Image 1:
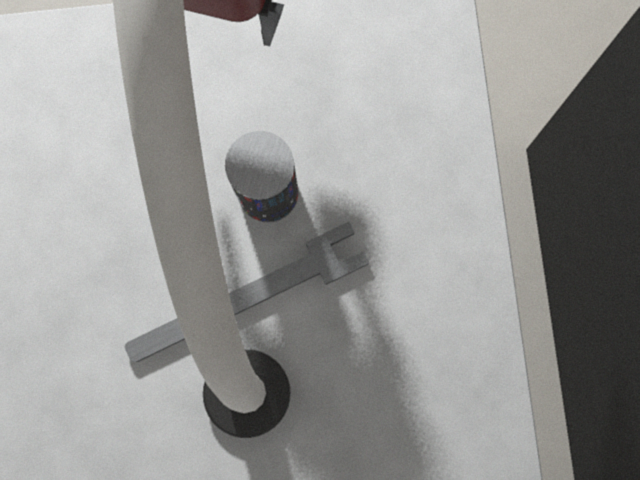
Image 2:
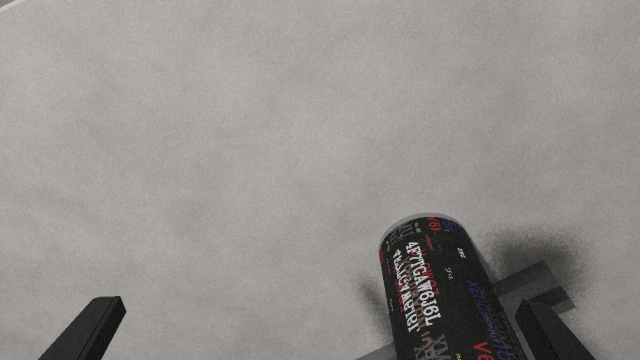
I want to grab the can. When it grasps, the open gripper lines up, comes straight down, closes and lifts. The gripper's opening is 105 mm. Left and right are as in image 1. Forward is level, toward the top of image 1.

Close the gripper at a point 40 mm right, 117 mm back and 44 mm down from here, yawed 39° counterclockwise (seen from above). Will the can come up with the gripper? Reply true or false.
true
